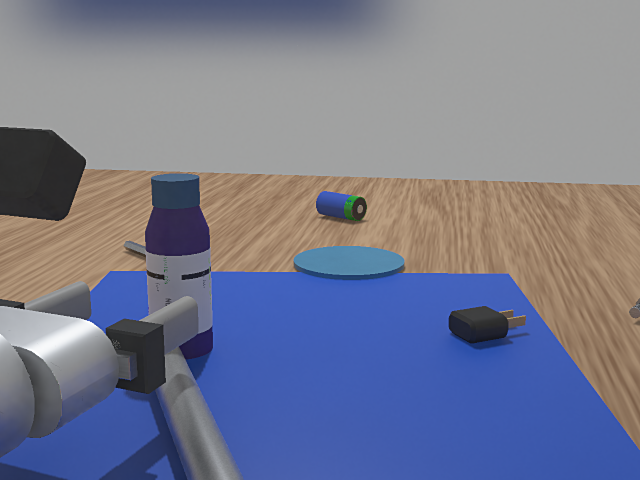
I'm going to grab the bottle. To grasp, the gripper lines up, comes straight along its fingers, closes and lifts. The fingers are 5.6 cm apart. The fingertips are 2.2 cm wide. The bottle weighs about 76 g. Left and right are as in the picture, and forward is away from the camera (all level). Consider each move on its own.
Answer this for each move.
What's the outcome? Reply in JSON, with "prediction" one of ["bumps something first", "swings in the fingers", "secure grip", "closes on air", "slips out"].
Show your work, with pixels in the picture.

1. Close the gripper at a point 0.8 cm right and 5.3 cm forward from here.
Open fingertips: (129, 273) and (210, 284)
Their height above the table: 4.8 cm
Way in: clear.
The fingers overlap it by 0.8 cm from their tips.
They meet a corner or a slope.
That's too steep for friction to hold.
Answer: {"prediction": "slips out"}

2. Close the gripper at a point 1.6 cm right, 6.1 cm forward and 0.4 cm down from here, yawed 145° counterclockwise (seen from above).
Open fingertips: (167, 269) and (204, 292)
Their height above the table: 4.4 cm
Way in: clear.
The fingers overlap it by 1.7 cm from their tips.
Width at the pads: 3.6 cm
Once gripped, the pads press on it about 15° from head-on.
Weight: about 76 g
Center of mass: (179, 273)
The pads can hold that.
Answer: {"prediction": "secure grip"}

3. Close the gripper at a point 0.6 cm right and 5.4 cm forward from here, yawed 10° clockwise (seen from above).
Open fingertips: (132, 270) and (202, 285)
Their height above the table: 4.8 cm
Way in: clear.
The fingers overlap it by 0.8 cm from their tips.
They meet a corner or a slope.
That's too steep for friction to hold.
Answer: {"prediction": "slips out"}

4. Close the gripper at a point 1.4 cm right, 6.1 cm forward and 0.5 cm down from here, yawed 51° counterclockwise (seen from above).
Open fingertips: (136, 289) and (225, 276)
Their height above the table: 4.3 cm
Way in: clear.
The fingers overlap it by 1.6 cm from their tips.
Width at the pads: 3.6 cm
Once gripped, the pads press on it about 15° from head-on.
Weight: about 76 g
Center of mass: (179, 273)
The pads can hold that.
Answer: {"prediction": "secure grip"}
